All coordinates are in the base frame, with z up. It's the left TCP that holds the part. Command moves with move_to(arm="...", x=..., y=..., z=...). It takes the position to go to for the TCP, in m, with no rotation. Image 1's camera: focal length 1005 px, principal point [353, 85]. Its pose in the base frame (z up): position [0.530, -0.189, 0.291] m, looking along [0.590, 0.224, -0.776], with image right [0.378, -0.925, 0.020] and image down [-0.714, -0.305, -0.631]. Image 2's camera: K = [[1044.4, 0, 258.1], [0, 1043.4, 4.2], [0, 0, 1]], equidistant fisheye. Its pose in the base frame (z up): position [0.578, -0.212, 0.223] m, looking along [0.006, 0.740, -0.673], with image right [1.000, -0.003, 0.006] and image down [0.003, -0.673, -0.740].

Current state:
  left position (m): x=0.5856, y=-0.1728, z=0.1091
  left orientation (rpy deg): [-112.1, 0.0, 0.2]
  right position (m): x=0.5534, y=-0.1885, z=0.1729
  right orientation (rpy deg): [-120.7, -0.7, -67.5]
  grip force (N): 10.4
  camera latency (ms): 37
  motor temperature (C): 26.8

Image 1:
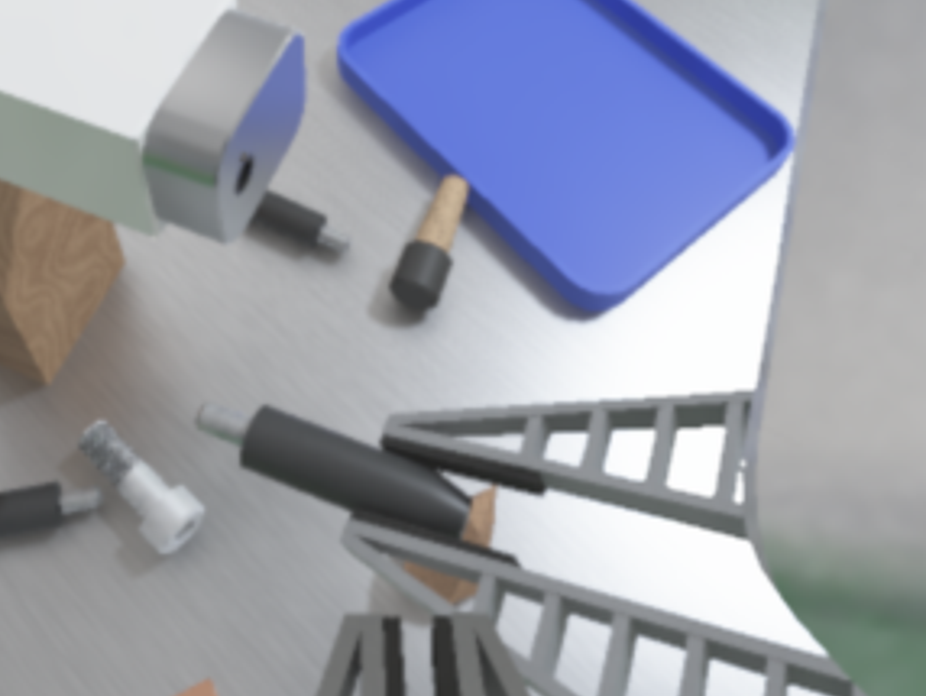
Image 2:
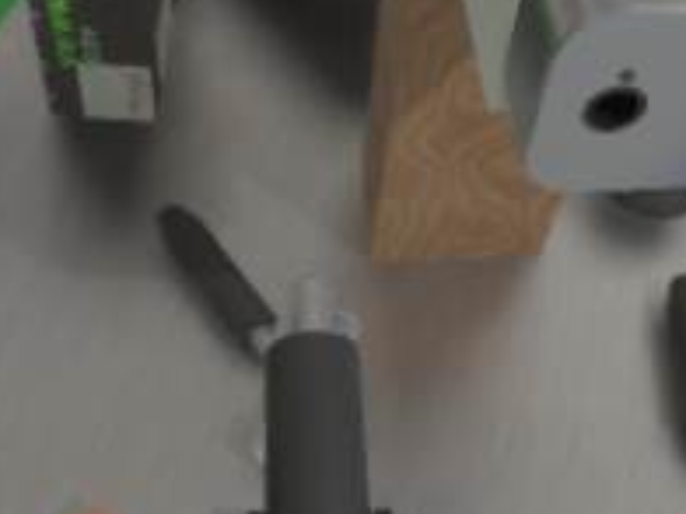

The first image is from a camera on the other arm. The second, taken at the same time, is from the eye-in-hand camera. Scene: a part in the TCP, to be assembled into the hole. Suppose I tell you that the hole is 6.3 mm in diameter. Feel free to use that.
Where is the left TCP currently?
x=0.5856, y=-0.1728, z=0.1091
